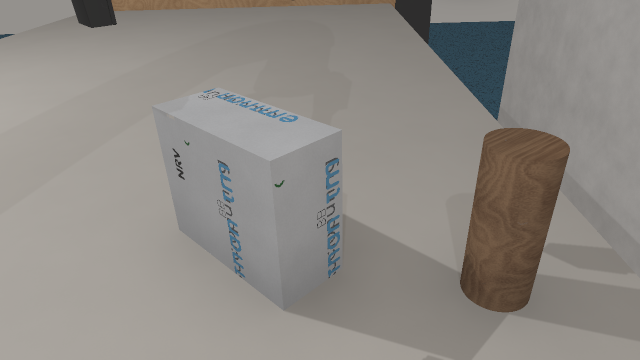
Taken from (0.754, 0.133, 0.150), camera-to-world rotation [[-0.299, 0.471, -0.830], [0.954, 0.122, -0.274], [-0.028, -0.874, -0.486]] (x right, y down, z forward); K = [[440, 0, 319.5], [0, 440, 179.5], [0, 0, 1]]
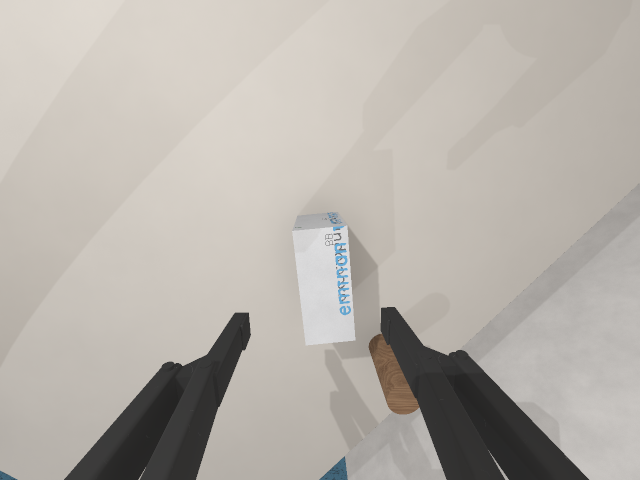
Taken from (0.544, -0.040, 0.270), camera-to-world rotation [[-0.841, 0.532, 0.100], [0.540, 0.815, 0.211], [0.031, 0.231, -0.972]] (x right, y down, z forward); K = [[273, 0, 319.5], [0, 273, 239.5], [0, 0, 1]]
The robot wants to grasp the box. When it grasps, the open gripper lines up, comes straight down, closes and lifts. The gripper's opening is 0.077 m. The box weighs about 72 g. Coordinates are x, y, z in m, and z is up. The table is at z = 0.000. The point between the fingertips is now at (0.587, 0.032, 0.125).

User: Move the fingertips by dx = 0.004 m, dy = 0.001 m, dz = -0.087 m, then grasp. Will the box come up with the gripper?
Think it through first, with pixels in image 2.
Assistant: Open fingertips: (268, 275) and (353, 272)
Their height above the table: 0.038 m
Way in: clear.
The fingers overlap it by 0.038 m from their tips.
Width at the pads: 0.039 m
Once gripped, the pads press on it head-on.
Weight: about 72 g
Center of mass: (323, 271), 0.002 m horizontally from the middle of where it's gripped
The pads can hold that.
Answer: Yes.

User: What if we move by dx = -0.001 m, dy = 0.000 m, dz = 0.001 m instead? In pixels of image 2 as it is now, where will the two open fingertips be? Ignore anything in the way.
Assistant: (250, 324) and (382, 319)

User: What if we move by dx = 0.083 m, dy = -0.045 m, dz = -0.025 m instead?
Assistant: (117, 315) and (233, 311)
